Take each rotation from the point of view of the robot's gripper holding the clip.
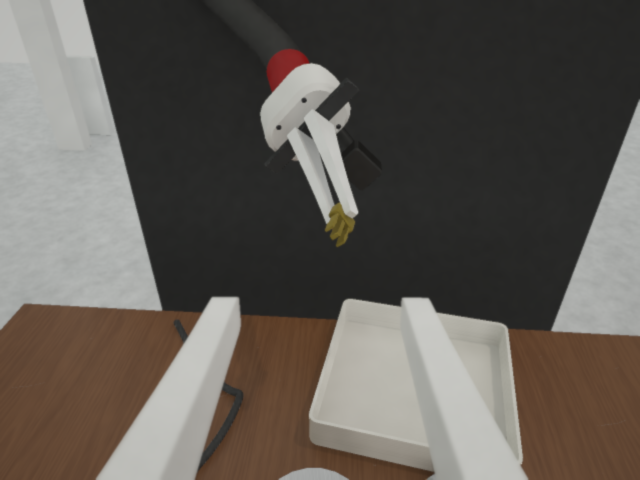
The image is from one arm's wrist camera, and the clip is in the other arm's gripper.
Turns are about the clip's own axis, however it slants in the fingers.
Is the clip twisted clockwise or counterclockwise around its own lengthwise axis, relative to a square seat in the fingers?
counterclockwise

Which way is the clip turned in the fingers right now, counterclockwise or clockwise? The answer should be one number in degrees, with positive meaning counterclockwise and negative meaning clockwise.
10
